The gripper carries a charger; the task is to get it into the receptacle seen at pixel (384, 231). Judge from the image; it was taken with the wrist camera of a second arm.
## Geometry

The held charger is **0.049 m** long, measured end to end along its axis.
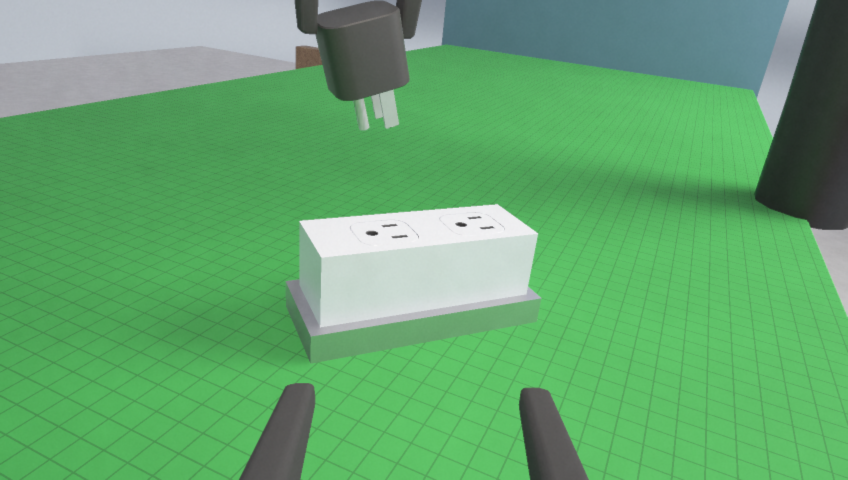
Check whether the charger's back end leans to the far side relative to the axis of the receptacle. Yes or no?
No

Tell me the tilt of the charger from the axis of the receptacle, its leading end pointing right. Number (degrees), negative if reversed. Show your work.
Leading end at (376, 125)
30 mm back along its center line: (363, 59)
If it were straight, that would be at (380, 55)
The difference has a component of 16.0 px left
At about 2.37 px/mm, that's 16.0 / 2.37 = 6.8 mm
Its back end leans asin(6.8 / 30) = 13° that way, so its leading end points right
So: 13

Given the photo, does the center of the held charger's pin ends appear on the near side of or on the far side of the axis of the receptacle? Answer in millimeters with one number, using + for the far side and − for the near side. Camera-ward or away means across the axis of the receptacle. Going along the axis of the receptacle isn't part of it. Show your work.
Leading end at (376, 125), receptacle at (384, 231)
Gap along the axis ≈ 44.9 mm
Pushed straight in, it lands at (371, 216)
Its miss has a component of 14.2 px to the far side
Scale that way ≈ 0.85 px/mm
Offset = 14.2 / 0.85 = 16.7 mm
So: 16.7
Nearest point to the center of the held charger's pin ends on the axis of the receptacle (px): (390, 135)
